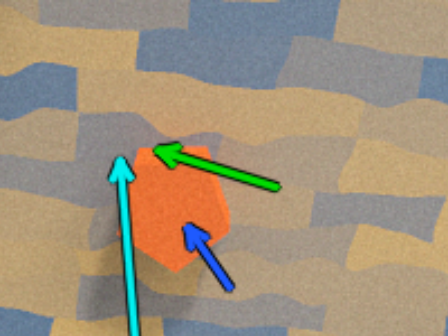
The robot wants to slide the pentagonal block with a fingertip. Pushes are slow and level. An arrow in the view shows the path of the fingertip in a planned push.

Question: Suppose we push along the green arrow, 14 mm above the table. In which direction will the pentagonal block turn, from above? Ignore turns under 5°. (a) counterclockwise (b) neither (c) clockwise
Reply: a
